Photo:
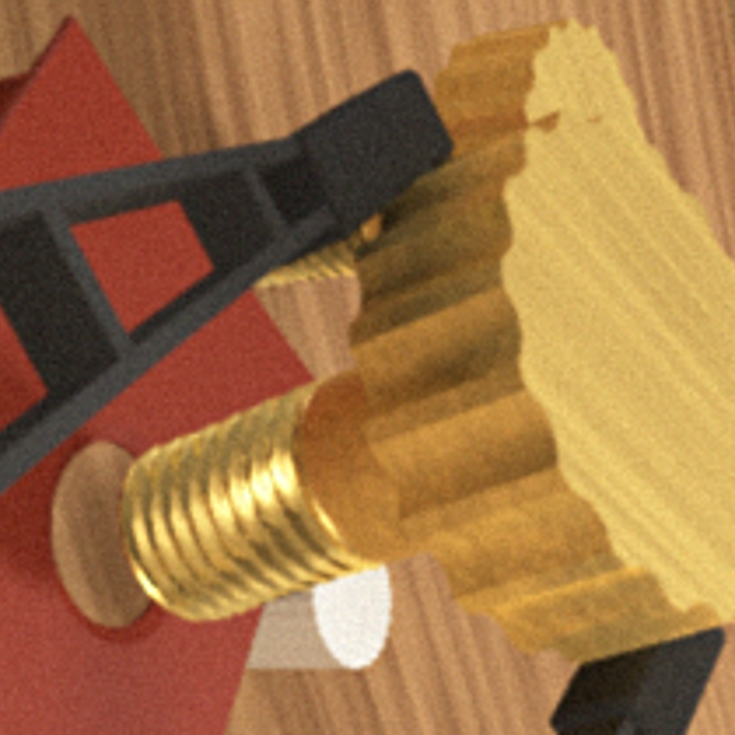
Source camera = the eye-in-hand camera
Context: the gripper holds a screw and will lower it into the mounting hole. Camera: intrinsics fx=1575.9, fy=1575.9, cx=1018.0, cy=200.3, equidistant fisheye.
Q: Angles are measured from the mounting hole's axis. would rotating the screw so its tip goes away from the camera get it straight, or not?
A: no
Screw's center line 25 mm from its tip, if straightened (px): (367, 527)
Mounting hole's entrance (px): (118, 534)
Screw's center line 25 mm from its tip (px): (341, 477)
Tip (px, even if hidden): (180, 535)
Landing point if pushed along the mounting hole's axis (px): (119, 537)
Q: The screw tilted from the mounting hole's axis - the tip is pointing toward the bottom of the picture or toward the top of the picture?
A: Down
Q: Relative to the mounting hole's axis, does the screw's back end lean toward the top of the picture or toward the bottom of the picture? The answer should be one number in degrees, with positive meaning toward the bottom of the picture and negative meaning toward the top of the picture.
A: -11.9
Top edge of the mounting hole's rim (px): (113, 441)
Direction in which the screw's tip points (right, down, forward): [-0.92, 0.34, 0.21]
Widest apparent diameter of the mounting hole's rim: 186 px
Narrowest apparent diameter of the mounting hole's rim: 116 px
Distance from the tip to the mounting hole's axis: 0 mm
